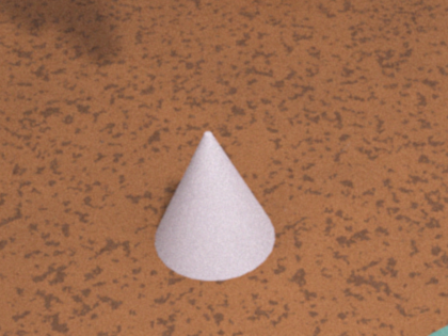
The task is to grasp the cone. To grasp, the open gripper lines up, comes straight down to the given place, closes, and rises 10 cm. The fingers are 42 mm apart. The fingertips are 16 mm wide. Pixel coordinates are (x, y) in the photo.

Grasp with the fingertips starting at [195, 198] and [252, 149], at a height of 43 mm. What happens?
It's held firmly, and lifts cleanly.
